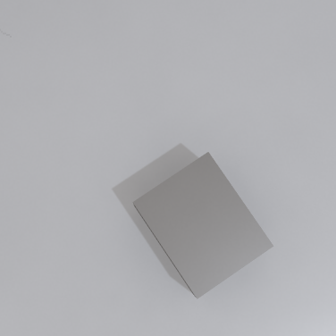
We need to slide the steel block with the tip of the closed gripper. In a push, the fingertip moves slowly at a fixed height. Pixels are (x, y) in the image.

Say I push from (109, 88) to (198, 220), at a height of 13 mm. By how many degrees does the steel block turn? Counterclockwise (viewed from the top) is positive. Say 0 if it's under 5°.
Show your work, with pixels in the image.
In the image, it goes mostly down.
The center of mass is at (200, 225).
The push's line passes through the center of mass.
Pushing down, through the center of mass, slides it with almost no turn.
Answer: 0
